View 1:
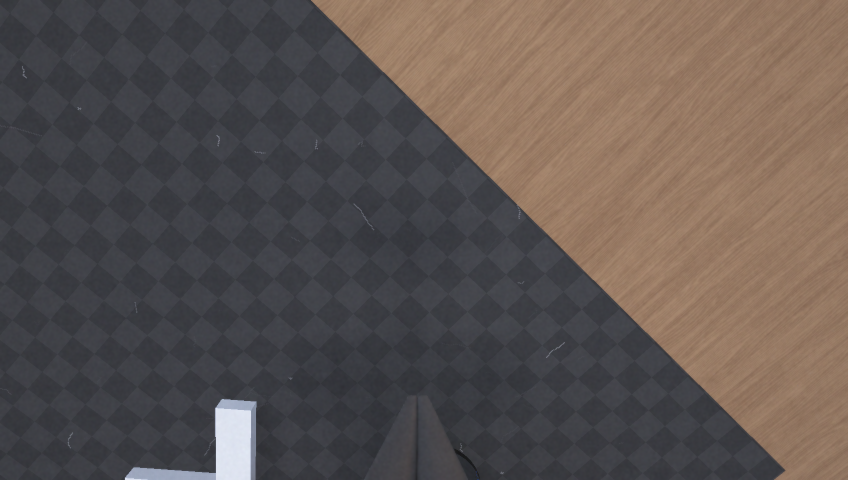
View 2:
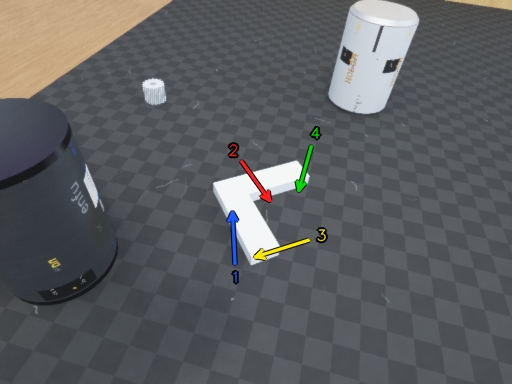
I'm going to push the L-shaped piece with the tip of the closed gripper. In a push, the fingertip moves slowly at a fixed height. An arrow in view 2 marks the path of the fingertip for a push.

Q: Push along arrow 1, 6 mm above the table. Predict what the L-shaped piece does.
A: It slides along with almost no turn.
